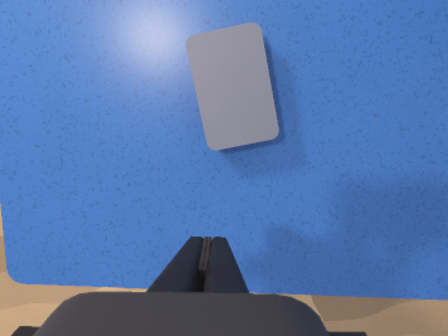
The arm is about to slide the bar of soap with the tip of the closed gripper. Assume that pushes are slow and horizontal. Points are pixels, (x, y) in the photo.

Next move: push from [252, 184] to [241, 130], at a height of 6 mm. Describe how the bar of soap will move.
It slides along with almost no turn.
